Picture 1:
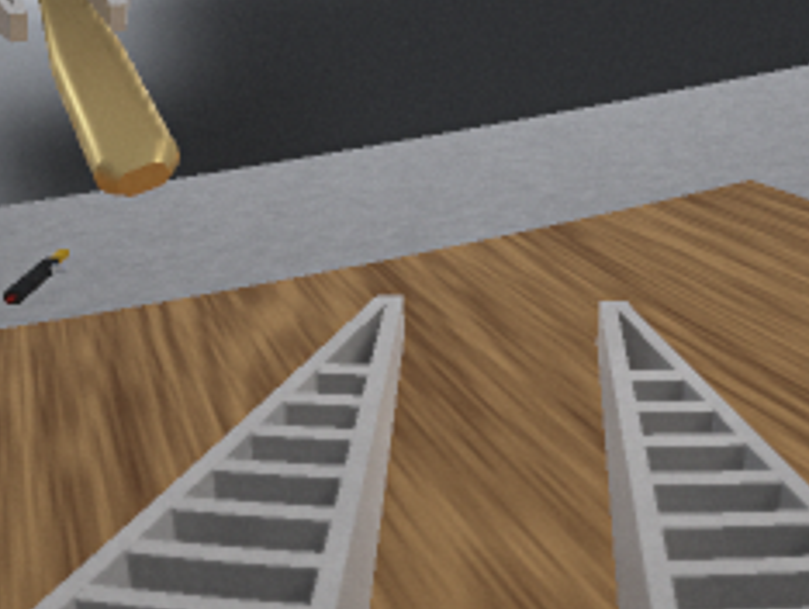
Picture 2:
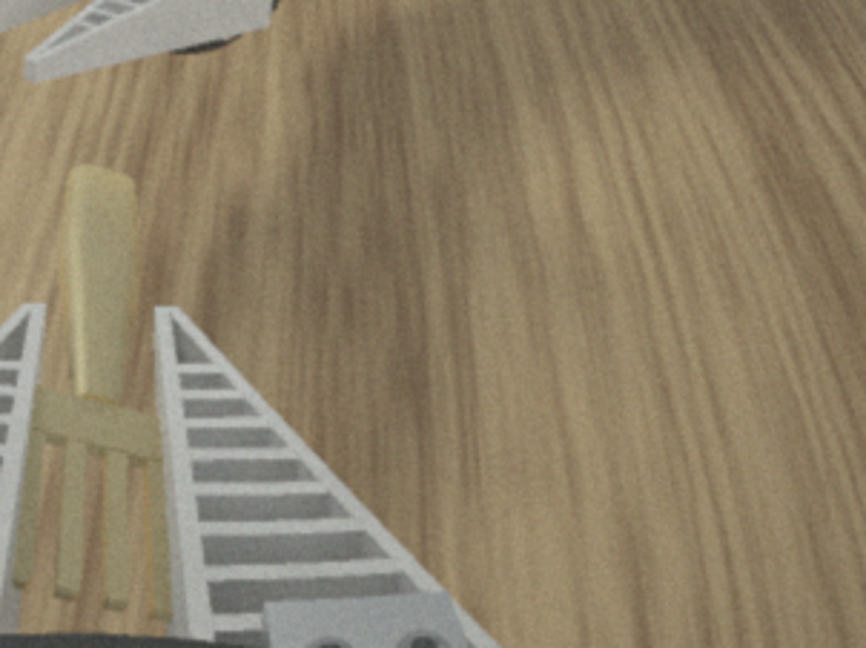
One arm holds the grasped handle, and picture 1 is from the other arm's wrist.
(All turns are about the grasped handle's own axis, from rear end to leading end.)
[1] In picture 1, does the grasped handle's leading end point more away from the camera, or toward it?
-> toward
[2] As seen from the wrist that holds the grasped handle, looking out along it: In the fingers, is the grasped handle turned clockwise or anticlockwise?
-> clockwise
